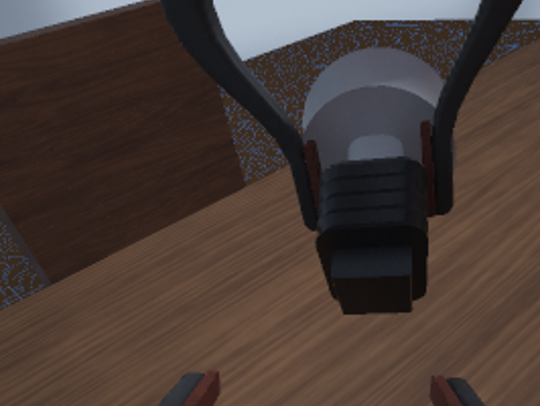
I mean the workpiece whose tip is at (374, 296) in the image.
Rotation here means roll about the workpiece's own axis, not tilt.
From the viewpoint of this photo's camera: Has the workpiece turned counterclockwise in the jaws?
no
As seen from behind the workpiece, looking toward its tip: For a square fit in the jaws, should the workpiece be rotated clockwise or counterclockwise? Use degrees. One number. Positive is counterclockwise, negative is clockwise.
-5
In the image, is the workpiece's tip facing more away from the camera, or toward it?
toward
